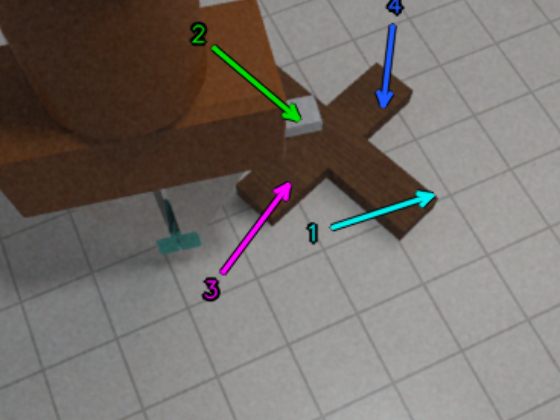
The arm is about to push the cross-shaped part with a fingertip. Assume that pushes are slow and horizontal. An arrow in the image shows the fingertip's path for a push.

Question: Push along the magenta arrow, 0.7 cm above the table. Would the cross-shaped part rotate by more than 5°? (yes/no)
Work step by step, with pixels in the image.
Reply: The push goes from (222, 272) to (288, 185).
In the image, it goes mostly up.
The center of mass is at (326, 141).
The push's line passes through the center of mass.
Pushing up, through the center of mass, slides it with almost no turn.
Answer: no
